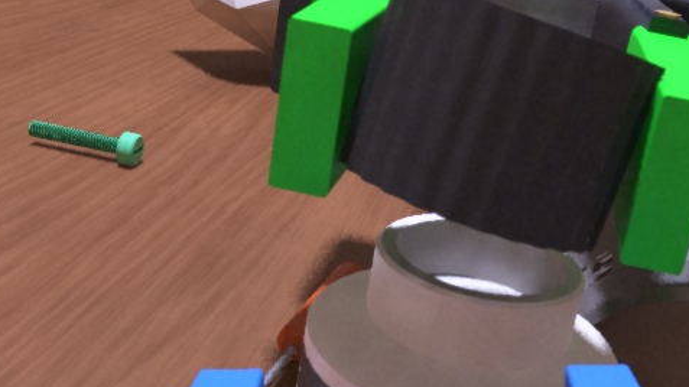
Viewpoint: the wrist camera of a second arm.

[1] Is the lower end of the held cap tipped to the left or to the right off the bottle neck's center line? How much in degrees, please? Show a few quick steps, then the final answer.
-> Lower end at (466, 197)
20 mm back along its center line: (516, 63)
If it were straight, that would be at (494, 59)
The difference has a component of 21.4 px to the right
At about 7.38 px/mm, that's 21.4 / 7.38 = 2.9 mm
Its top leans asin(2.9 / 20) = 8° that way, so its lower end points to the left
So: 8 degrees left
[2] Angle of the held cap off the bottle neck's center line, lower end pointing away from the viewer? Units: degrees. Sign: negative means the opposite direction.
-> -9
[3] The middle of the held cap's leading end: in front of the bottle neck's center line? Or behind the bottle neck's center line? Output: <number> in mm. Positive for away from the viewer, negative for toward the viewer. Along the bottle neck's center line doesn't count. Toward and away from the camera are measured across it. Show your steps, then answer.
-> Lower end at (466, 197), bottle neck at (481, 254)
Gap along the axis ≈ 11.9 mm
Pushed straight on, it lands at (451, 273)
Its miss has a component of 25.0 px toward the viewer
Scale that way ≈ 2.65 px/mm
Offset = 25.0 / 2.65 = 9.4 mm
So: -9.4
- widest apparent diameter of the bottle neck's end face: 203 px
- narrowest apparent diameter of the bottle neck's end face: 79 px
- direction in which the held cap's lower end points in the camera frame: [-0.33, 0.93, 0.18]
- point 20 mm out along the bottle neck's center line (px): (508, 131)
